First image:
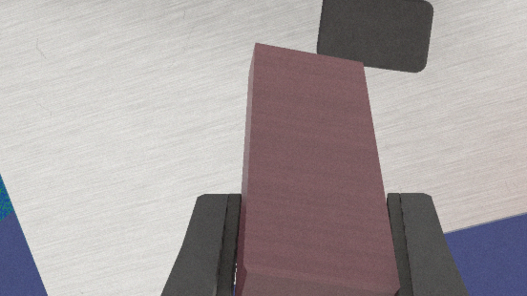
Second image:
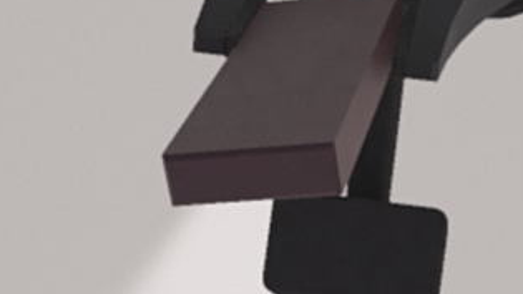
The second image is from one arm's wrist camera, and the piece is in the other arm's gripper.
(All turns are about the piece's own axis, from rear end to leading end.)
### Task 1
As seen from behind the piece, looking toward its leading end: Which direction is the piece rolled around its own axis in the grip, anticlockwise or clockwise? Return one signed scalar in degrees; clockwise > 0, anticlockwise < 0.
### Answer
13
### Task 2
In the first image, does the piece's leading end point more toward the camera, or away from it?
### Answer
Away
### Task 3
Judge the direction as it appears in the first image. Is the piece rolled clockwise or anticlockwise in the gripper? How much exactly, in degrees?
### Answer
Clockwise, 13°
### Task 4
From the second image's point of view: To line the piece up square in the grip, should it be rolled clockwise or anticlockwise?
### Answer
Clockwise
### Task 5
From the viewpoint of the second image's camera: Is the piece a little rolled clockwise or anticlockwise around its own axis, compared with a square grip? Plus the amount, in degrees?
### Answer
Anticlockwise, 13°
